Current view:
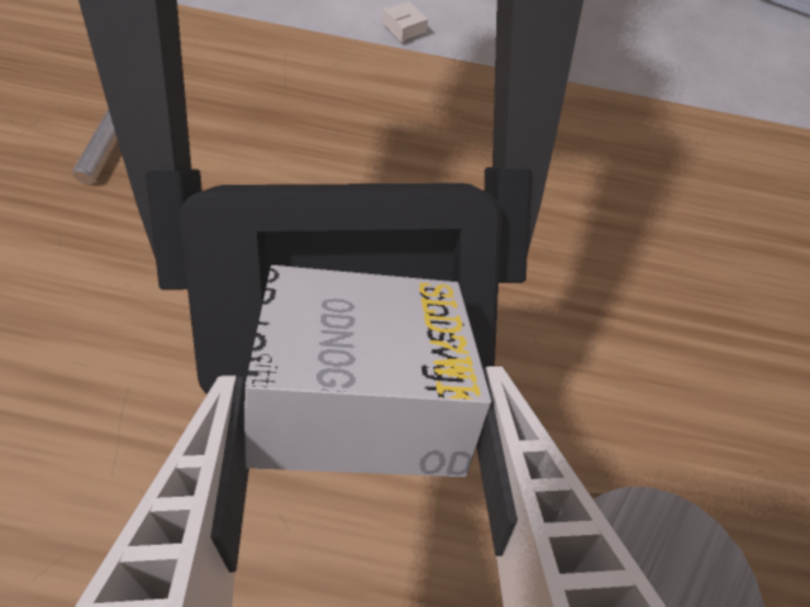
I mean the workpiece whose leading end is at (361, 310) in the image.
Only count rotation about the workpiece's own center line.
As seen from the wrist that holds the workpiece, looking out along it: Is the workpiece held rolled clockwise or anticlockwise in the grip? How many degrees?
Clockwise, 8°
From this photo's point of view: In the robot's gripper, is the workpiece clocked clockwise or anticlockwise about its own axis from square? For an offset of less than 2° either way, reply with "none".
Clockwise
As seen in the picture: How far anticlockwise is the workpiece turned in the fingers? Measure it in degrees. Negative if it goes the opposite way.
-8
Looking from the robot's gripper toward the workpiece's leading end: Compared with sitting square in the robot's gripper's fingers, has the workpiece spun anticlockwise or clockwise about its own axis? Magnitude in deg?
Clockwise, 8°
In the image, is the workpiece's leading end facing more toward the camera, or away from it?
Away
